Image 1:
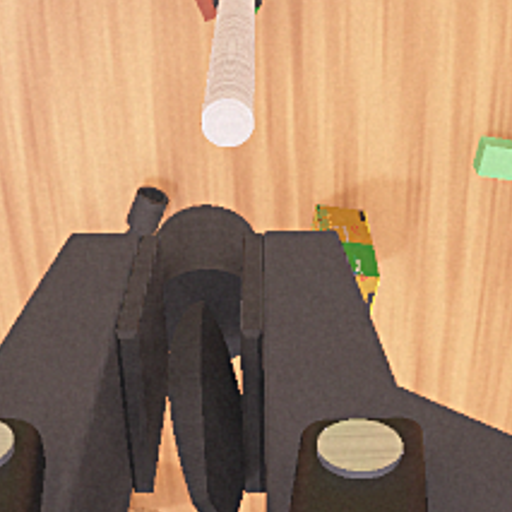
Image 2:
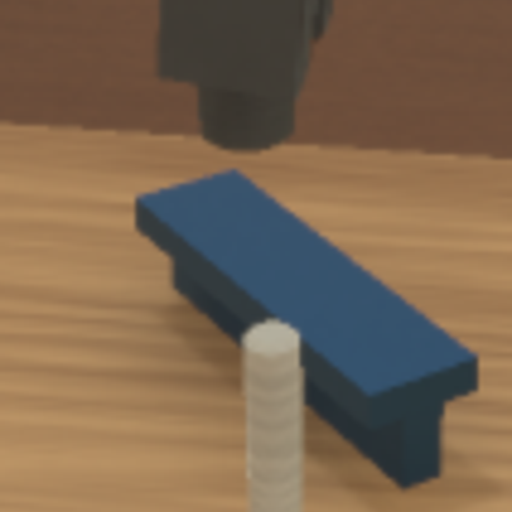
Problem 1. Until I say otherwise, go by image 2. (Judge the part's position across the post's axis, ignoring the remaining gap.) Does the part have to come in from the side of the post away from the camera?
Yes

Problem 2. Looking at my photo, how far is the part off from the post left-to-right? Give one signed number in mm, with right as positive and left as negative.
-2.2 mm

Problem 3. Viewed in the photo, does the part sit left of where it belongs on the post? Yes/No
Yes
